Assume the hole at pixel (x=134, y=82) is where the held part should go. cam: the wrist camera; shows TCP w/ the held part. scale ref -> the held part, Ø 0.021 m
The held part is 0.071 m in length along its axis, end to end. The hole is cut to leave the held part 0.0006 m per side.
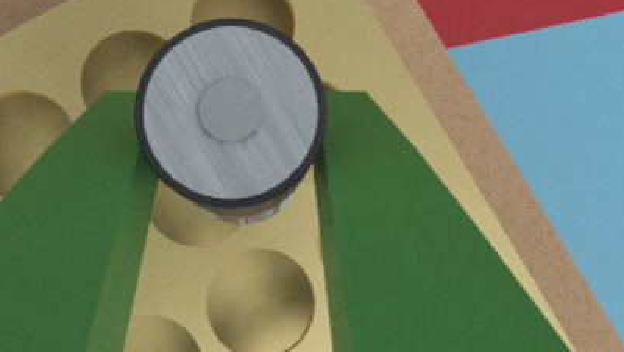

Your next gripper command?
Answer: Swing the held part's top 5.8° right, pivoting on its leading end. Shift the held part 20.5 mm left and 18.9 mm up in the image. Then guide it straight in.
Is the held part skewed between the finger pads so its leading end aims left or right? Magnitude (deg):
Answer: 0.0°
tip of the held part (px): (242, 166)
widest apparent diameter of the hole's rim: 108 px
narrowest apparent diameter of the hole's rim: 105 px
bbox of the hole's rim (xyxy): [80, 30, 187, 135]
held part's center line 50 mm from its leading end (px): (235, 133)
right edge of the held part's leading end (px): (300, 166)
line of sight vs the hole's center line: 9.5°
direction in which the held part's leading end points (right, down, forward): [0.00, 0.15, 0.99]
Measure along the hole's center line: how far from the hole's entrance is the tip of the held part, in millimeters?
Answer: Can't tell exactly from nearly end-on: probably 5 to 25 mm. A side view would settle it.
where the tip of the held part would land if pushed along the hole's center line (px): (233, 174)
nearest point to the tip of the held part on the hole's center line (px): (130, 61)
